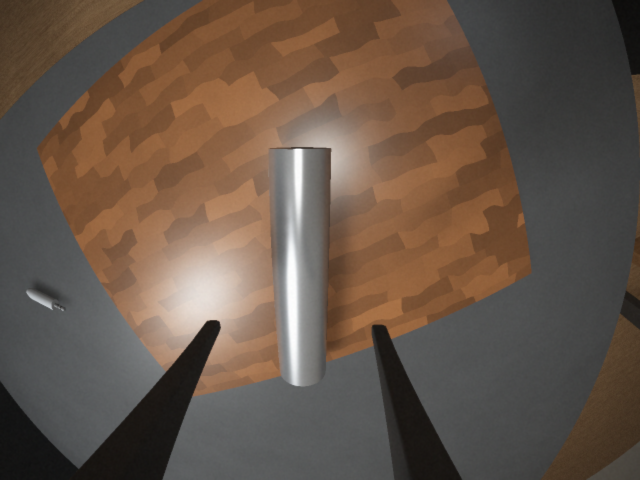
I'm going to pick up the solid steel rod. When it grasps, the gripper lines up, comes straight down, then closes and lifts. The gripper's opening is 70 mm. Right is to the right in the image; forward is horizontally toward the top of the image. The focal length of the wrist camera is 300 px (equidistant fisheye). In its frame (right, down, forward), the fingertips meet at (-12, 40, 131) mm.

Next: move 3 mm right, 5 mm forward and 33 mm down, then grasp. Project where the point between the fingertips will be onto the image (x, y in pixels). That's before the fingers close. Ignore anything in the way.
(304, 286)

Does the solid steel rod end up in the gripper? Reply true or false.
true

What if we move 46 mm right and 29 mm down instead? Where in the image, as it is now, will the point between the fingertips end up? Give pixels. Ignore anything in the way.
(384, 296)

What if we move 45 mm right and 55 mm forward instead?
(407, 209)

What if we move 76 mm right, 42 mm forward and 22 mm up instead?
(497, 264)

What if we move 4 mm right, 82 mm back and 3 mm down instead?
(308, 428)
